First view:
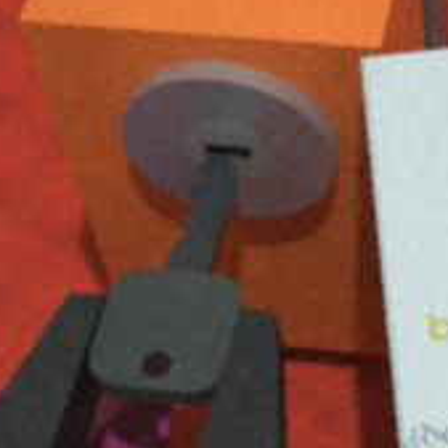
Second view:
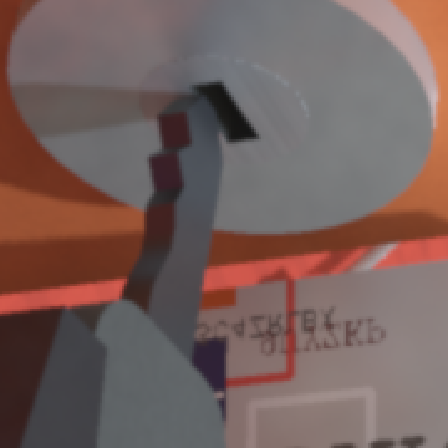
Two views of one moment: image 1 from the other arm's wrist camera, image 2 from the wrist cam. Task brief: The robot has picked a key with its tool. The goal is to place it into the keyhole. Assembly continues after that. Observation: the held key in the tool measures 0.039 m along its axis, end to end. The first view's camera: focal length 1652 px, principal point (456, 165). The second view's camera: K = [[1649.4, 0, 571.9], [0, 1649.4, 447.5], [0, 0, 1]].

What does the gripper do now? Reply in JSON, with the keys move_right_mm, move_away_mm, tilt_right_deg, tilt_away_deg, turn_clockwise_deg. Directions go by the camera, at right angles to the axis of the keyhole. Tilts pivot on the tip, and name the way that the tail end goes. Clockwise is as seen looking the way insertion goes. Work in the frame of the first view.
{"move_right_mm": 0.8, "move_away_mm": -2.1, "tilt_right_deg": 0, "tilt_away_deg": 0, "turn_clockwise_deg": 0}

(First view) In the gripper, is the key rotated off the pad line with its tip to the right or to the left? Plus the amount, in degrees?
0 deg
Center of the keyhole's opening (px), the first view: (228, 151)
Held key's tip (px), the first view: (220, 159)
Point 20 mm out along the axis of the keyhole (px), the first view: (195, 265)
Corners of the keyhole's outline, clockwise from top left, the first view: (203, 143), (250, 147), (252, 159), (206, 155)
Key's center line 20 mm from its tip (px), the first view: (187, 272)
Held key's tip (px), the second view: (195, 105)
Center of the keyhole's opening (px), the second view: (224, 112)
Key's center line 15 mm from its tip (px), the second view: (165, 274)
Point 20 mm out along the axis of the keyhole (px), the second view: (187, 341)
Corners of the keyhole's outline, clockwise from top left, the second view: (186, 85), (221, 79), (261, 138), (227, 143)
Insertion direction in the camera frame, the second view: [0.03, -0.88, 0.47]
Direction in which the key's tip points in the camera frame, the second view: [0.03, -0.88, 0.47]
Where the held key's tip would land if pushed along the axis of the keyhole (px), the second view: (195, 103)
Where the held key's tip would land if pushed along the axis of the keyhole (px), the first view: (220, 158)

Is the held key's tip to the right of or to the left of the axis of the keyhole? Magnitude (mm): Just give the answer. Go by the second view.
2.2 mm left
